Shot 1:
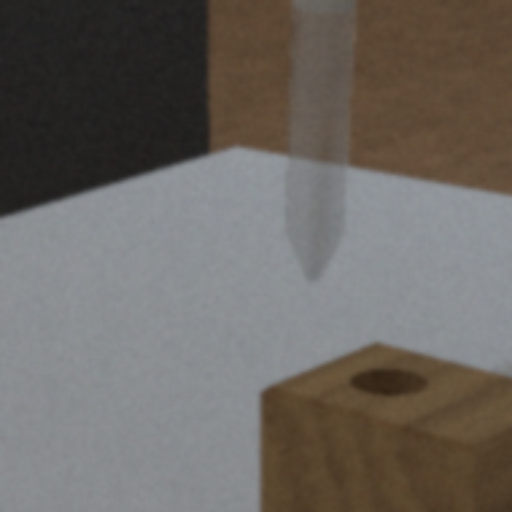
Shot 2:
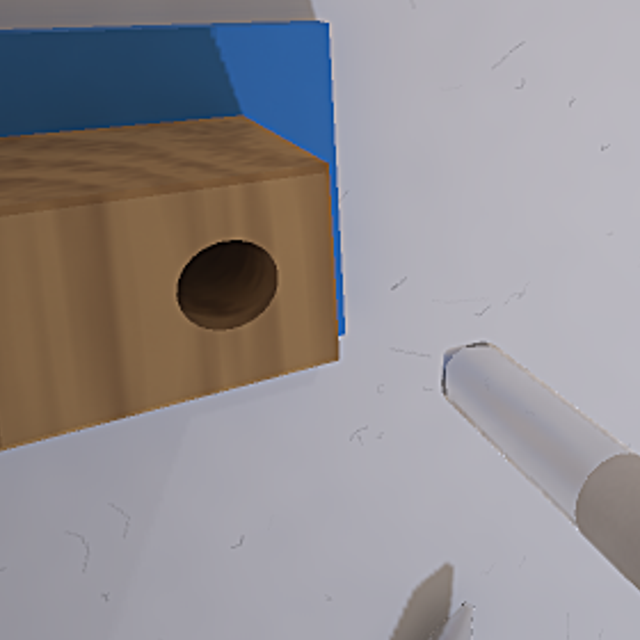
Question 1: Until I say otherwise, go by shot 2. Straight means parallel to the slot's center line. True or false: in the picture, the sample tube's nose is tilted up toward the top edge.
False

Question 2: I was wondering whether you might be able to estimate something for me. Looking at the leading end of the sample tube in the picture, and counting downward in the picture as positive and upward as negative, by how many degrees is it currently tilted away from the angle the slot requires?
+3°

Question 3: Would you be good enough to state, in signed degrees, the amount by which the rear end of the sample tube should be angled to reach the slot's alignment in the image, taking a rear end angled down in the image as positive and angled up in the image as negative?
+3°

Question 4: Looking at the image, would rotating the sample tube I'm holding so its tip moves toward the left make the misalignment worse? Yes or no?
No

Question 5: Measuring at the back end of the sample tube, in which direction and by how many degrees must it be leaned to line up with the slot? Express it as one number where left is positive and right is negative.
-4°

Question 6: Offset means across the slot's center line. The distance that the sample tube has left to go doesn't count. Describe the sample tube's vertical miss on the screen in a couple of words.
Too far down

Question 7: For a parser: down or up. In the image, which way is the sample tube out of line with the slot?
down

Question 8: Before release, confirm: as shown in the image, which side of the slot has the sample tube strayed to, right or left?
Right
